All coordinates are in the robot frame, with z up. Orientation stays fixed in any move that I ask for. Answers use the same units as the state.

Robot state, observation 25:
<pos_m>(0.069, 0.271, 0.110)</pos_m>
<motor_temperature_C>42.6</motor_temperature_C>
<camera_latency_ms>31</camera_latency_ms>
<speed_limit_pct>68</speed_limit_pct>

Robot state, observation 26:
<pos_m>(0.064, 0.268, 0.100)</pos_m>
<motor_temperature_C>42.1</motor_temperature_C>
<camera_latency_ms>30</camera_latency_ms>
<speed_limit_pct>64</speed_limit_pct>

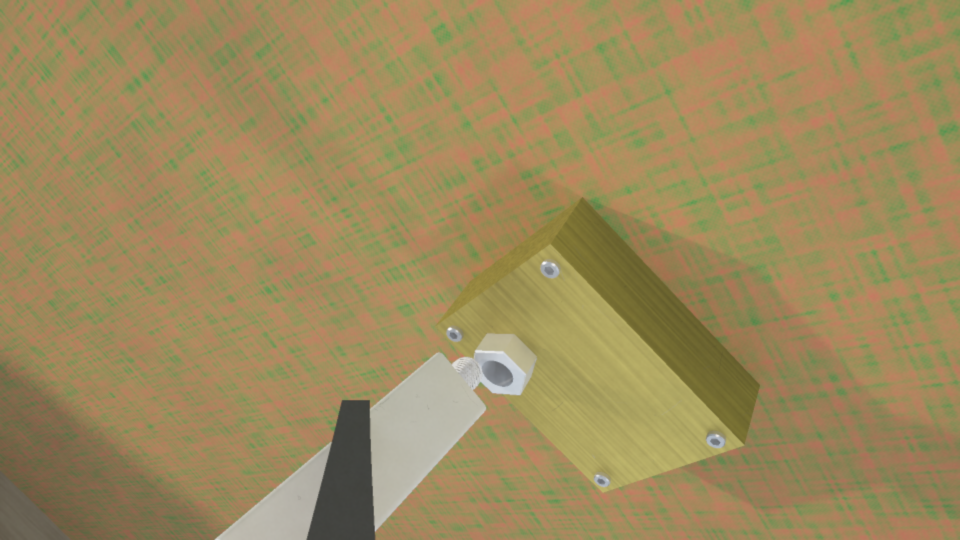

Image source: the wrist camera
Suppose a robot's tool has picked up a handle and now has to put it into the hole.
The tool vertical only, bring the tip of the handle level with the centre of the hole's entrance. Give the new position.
(0.064, 0.268, 0.096)
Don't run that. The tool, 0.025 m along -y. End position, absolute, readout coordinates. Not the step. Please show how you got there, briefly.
Now at (0.064, 0.268, 0.100)
Move by (0.000, -0.025, 0.000)
x: 0.064 + 0.000 = 0.064
y: 0.268 - 0.025 = 0.243
z: 0.100 + 0.000 = 0.100
Answer: (0.064, 0.243, 0.100)
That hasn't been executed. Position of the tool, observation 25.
(0.069, 0.271, 0.110)
